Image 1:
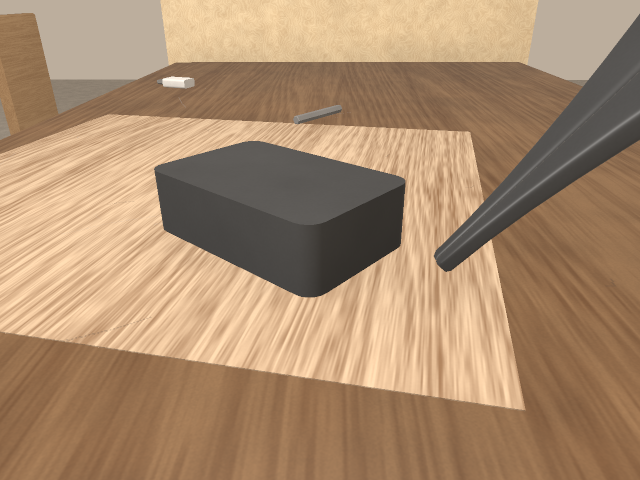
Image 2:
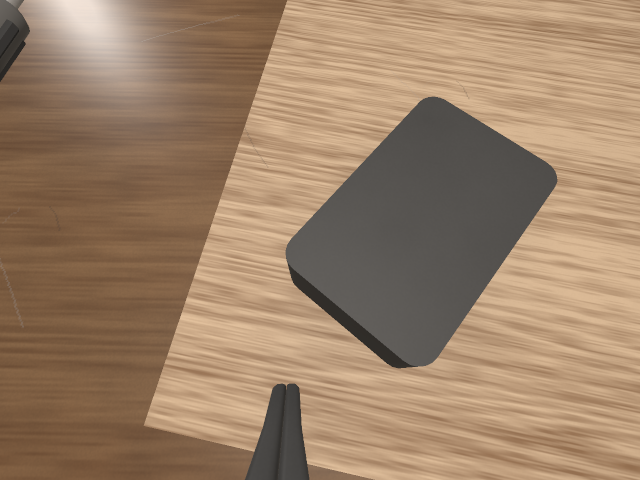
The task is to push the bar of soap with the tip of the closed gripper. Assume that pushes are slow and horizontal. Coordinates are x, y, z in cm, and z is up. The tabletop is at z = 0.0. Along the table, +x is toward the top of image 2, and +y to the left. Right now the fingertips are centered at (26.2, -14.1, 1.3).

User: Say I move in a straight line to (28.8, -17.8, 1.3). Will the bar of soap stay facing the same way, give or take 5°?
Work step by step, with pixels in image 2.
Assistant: The push goes from (286, 388) to (393, 309).
In image 2, it goes mostly right.
The center of mass is at (417, 227).
The push's line passes below the center of mass.
Pushing right, below the center of mass, turns it counterclockwise.
Answer: No
